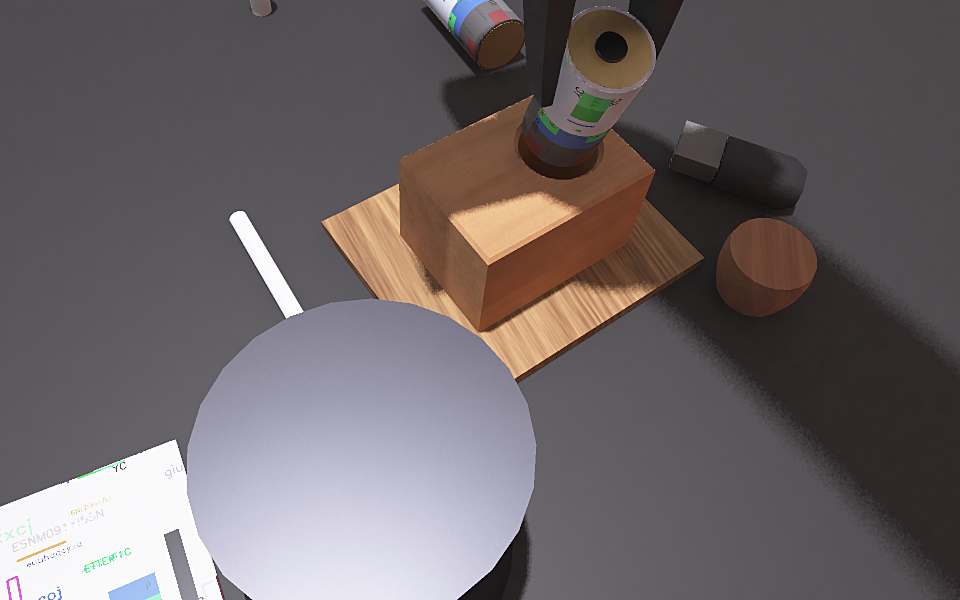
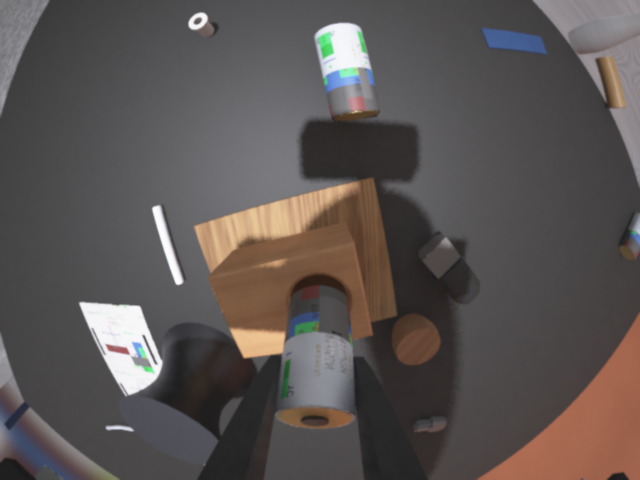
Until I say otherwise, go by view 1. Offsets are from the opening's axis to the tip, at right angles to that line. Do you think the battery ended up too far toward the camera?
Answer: No
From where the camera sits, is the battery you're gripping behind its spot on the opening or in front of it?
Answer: Behind
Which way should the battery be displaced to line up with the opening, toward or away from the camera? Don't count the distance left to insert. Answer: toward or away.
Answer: toward
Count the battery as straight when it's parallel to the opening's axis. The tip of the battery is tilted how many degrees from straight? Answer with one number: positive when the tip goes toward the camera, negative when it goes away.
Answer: -16.1°
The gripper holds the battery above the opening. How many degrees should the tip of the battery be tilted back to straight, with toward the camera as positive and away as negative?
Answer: +16.1°
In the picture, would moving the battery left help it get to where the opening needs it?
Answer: No
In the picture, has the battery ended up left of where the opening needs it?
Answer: Yes
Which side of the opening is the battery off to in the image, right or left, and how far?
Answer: Left, 0.6 mm
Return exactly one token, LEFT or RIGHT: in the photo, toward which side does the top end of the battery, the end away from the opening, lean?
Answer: RIGHT
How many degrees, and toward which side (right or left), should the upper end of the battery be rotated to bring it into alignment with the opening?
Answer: 9.4° to the left
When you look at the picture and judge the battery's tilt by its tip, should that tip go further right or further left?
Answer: The tip should go further right.
